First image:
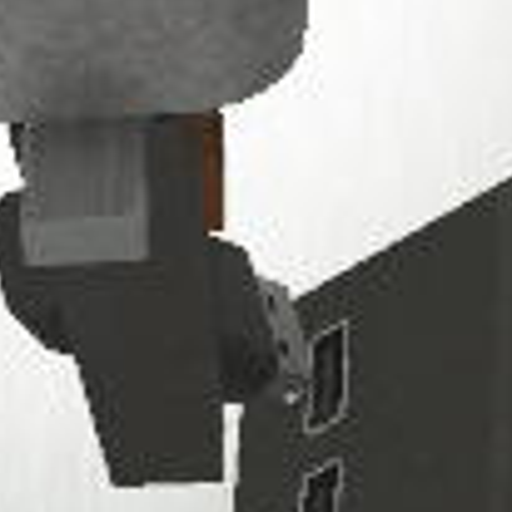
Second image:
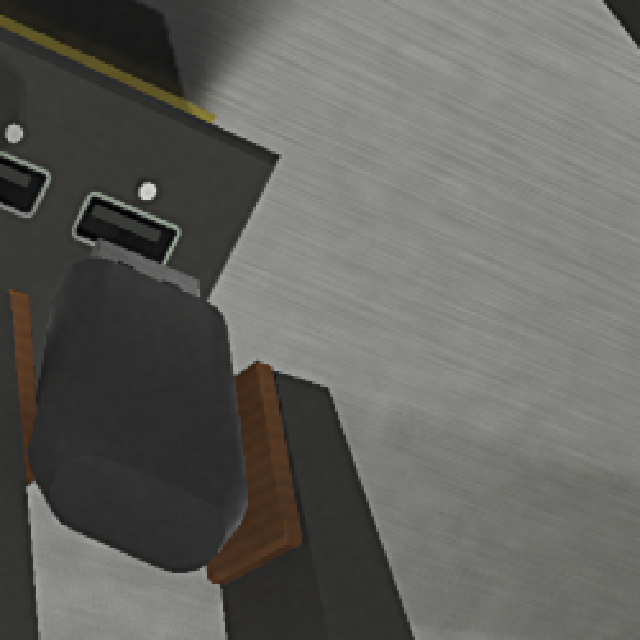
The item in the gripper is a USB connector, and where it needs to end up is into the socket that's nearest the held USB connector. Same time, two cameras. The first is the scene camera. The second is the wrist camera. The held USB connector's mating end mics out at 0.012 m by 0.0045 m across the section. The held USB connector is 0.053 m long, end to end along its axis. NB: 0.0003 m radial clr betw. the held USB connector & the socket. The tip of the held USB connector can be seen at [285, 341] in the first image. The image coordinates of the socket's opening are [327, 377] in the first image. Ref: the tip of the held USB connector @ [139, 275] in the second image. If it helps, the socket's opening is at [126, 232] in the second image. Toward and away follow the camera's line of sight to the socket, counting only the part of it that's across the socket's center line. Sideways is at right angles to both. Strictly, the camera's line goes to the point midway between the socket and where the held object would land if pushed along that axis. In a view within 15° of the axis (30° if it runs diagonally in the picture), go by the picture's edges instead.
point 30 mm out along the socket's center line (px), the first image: [125, 257]
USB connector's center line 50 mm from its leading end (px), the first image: [39, 259]
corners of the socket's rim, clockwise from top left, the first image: [314, 340], [346, 322], [341, 415], [308, 432]
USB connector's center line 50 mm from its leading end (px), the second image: [136, 496]
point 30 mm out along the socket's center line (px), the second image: [266, 313]
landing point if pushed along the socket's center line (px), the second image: [102, 251]
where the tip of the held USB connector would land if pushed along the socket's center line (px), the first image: [347, 378]

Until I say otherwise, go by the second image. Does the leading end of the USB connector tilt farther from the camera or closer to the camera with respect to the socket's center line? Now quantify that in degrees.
farther, 22 degrees

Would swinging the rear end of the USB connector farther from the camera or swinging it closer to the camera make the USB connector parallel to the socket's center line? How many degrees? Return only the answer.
farther, 22 degrees

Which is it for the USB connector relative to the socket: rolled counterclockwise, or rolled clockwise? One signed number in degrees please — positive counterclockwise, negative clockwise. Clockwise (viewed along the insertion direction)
+5

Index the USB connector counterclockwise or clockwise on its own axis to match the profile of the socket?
clockwise

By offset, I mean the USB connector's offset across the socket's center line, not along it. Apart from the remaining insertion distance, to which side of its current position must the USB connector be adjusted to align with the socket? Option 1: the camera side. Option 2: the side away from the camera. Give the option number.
2

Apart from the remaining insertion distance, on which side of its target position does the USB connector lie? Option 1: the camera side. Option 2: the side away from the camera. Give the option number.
1

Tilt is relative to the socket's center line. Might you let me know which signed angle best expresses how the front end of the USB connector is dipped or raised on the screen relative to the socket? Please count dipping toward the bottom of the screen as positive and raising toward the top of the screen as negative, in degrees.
-17°

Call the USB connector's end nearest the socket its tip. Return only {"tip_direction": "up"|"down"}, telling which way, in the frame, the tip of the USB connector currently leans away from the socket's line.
{"tip_direction": "up"}
